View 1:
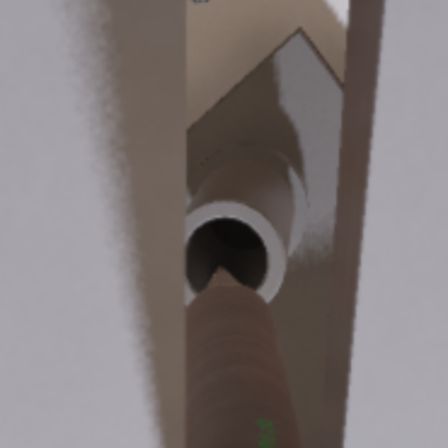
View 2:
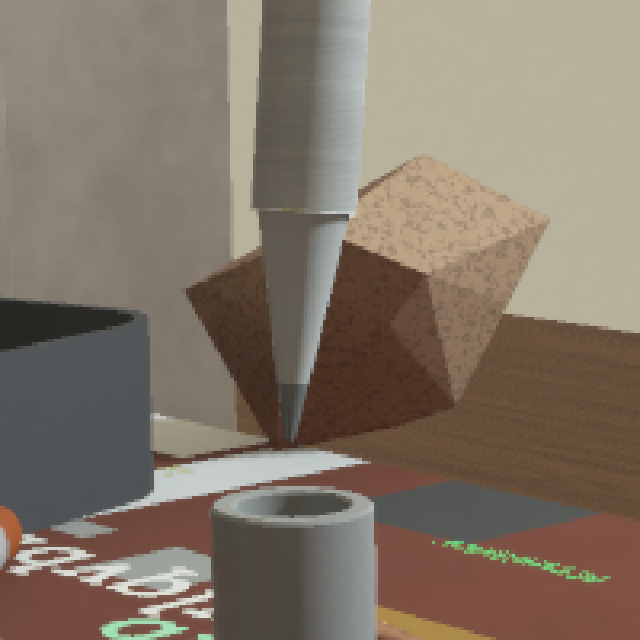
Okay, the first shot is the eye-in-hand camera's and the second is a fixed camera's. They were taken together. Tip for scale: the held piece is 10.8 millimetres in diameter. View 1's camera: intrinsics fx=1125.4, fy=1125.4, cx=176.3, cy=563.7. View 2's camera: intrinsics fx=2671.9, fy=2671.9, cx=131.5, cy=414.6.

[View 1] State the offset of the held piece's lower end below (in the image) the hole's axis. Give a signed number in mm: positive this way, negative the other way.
-0.2

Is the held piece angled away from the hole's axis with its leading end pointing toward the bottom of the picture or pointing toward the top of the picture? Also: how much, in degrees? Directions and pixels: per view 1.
up, 3 deg

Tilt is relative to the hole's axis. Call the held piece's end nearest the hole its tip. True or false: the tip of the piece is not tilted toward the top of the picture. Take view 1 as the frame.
False

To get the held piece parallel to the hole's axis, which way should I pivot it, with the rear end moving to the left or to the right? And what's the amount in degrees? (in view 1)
left, 7 deg

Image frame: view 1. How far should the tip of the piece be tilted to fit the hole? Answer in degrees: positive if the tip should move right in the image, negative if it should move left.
+7°
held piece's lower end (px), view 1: [221, 271]
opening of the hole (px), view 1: [224, 261]
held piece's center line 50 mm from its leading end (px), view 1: [238, 425]
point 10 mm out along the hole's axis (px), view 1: [217, 278]
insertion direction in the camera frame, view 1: [0.13, -0.46, 0.88]
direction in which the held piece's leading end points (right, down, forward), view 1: [0.00, -0.51, 0.86]
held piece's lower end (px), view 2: [289, 439]
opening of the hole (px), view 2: [292, 503]
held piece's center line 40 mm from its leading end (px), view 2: [314, 43]
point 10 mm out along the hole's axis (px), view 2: [290, 407]
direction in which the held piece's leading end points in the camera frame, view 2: [-0.06, 1.00, 0.08]
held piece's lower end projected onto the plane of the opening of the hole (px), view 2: [290, 503]
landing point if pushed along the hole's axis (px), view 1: [225, 259]

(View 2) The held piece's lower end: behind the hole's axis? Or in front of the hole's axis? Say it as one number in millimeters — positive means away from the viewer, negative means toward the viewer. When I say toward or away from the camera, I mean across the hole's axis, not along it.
+0.1
